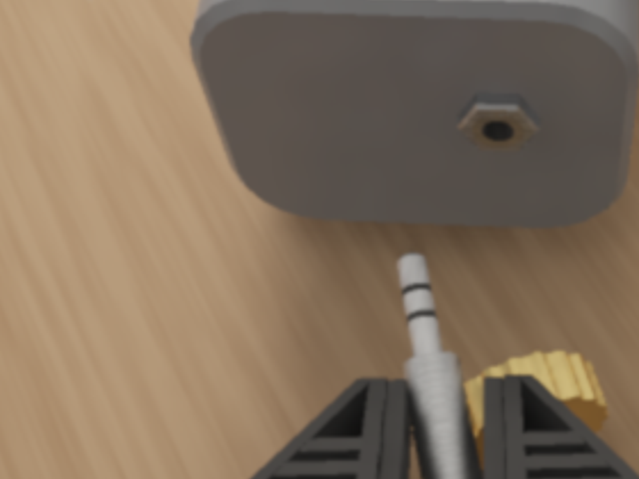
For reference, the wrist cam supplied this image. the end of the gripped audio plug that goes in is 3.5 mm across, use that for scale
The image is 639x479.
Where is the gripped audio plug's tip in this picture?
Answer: (410, 257)
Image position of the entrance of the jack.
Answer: (498, 130)
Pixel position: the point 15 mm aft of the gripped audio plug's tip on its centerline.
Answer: (431, 371)
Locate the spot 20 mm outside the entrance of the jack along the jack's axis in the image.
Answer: (487, 271)
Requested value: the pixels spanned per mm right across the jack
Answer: 8.3
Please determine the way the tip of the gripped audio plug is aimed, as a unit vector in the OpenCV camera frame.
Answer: [-0.20, -0.91, 0.35]
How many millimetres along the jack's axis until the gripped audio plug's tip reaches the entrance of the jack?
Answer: 13.5 mm
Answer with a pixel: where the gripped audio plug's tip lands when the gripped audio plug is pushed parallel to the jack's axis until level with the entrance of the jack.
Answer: (420, 168)
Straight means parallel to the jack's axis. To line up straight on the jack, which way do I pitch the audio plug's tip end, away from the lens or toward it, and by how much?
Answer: Away from the lens, 6°
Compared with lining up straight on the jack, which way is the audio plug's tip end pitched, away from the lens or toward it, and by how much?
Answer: Toward the lens, 6°
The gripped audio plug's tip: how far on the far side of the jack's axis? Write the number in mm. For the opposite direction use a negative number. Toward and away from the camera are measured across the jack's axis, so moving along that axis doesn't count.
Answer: 9.0
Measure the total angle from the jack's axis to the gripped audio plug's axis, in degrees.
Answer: 16 degrees
